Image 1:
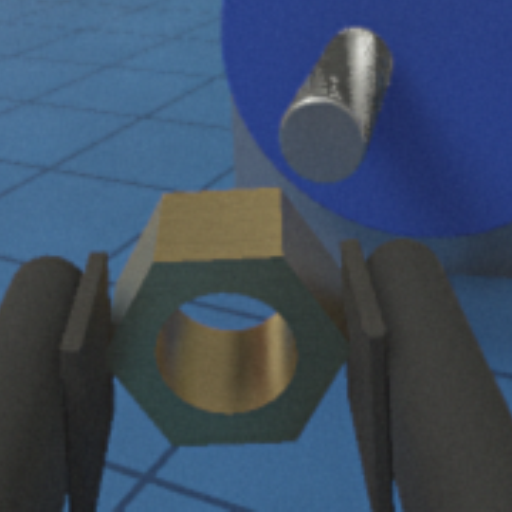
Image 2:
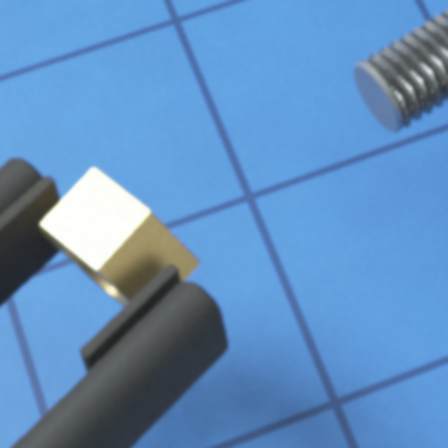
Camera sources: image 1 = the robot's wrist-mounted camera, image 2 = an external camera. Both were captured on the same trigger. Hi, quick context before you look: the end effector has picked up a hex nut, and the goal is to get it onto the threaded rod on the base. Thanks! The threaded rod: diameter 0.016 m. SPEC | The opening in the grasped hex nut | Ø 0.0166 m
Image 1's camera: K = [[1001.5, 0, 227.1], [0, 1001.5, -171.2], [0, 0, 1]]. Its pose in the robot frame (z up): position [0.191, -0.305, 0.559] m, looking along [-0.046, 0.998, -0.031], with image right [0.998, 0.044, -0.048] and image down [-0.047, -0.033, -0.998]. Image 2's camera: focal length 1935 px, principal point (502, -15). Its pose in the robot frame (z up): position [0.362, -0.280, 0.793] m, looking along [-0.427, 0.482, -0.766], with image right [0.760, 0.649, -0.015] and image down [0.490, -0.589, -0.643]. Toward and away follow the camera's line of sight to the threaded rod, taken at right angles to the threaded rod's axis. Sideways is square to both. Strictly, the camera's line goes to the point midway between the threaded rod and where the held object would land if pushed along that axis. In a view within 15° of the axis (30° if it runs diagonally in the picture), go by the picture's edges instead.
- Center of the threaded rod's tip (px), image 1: (321, 141)
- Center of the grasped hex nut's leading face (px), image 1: (229, 276)
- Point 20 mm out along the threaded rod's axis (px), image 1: (301, 185)
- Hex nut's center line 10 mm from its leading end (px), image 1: (227, 332)
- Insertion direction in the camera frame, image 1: [0.25, -0.04, 0.97]
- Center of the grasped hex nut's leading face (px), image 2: (145, 218)
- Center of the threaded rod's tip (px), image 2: (375, 99)
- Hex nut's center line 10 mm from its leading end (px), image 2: (107, 259)
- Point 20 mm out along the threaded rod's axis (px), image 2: (287, 152)
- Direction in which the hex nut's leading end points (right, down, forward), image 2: [0.63, -0.71, 0.31]
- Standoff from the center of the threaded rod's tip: 48 mm
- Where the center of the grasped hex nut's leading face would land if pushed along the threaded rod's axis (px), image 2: (362, 88)
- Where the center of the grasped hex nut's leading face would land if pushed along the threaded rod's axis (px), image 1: (297, 146)
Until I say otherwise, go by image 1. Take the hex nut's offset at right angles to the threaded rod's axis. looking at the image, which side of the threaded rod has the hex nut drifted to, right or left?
left
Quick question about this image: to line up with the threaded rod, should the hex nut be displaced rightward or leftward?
It should be displaced rightward.
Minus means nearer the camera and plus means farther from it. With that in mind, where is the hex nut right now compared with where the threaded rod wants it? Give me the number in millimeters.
+3 mm
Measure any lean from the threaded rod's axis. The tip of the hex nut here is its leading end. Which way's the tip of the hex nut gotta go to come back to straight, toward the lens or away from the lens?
Away
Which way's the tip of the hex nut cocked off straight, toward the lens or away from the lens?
Toward
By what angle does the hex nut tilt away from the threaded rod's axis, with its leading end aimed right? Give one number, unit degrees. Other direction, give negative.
-16
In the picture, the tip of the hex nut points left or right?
left
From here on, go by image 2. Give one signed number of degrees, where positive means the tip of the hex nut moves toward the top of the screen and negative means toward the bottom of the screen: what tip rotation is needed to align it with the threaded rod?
-17
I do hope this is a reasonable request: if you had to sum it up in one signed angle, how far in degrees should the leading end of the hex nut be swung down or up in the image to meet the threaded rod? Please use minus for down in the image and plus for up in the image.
-17°
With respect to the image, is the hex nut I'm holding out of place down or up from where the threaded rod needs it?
up
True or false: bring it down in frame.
True
